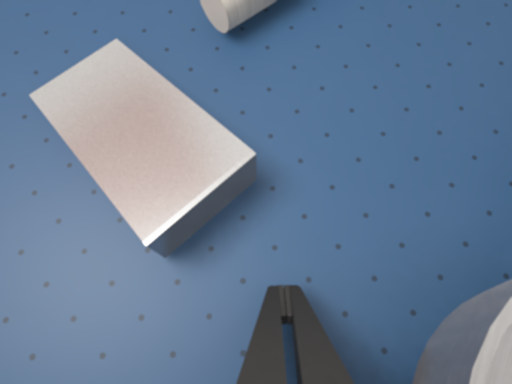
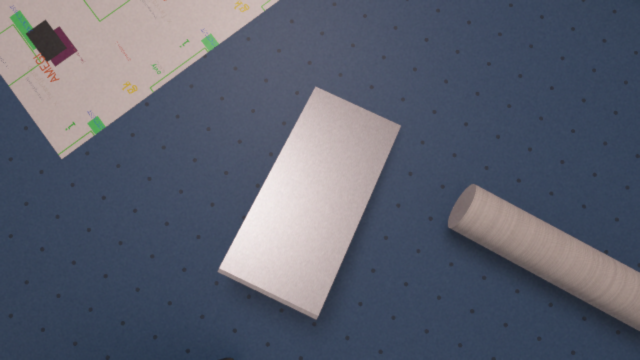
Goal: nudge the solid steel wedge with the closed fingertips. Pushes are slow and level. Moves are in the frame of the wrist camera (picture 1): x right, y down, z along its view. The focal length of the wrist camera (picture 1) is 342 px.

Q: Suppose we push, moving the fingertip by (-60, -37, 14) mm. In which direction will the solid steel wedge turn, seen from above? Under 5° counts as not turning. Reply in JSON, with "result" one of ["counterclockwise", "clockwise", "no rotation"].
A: {"result": "clockwise"}

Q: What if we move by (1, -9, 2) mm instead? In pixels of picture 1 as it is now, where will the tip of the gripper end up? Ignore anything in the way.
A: (285, 265)

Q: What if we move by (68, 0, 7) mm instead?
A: (441, 284)
